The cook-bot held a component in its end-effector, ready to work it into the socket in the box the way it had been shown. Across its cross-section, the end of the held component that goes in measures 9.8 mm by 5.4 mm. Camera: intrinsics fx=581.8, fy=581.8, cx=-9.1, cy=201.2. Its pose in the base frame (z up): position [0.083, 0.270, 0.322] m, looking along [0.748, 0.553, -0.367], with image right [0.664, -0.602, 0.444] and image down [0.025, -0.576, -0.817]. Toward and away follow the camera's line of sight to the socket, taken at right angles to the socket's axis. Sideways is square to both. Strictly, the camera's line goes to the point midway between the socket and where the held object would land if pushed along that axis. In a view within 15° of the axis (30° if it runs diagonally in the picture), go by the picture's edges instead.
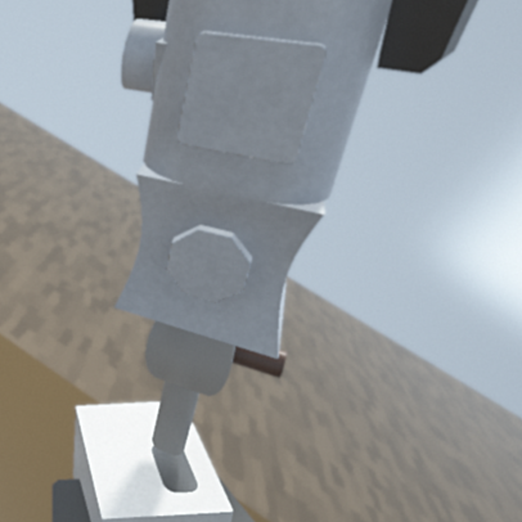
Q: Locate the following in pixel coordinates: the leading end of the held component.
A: [171, 433]

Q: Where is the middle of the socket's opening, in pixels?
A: [173, 466]

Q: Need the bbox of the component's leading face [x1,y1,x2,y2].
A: [150, 410, 191, 458]

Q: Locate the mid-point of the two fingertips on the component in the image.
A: [266, 49]

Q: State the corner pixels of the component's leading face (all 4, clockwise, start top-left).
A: [162, 410], [191, 420], [181, 458], [150, 446]

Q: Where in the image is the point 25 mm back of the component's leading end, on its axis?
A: [200, 312]

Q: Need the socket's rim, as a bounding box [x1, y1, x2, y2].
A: [151, 442, 197, 493]

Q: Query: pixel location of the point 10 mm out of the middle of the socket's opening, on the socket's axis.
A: [179, 422]

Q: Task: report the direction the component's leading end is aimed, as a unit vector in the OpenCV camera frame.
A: [-0.05, 0.91, 0.42]

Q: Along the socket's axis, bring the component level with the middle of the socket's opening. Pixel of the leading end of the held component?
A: [168, 454]

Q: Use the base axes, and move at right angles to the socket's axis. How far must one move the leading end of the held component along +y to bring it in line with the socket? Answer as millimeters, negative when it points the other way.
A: -2.1

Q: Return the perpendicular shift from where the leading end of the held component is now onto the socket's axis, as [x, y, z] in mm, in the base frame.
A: [-1.7, -2.1, 0.0]

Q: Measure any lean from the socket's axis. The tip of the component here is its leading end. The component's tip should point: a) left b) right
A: b

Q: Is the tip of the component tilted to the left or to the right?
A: The tip is tilted to the left.

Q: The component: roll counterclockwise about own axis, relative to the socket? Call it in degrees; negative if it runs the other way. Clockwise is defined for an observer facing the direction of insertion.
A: -30

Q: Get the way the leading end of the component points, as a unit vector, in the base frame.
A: [0.31, -0.26, -0.92]

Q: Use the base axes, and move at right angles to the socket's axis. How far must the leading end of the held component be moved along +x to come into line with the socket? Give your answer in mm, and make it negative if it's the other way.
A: -1.7

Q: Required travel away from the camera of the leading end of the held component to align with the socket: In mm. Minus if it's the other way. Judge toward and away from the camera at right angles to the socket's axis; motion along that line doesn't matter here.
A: -2.4

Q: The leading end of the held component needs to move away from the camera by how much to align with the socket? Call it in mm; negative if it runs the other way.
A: -2.4

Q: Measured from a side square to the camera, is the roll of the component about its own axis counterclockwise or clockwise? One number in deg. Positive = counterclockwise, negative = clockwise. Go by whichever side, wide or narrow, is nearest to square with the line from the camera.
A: -2
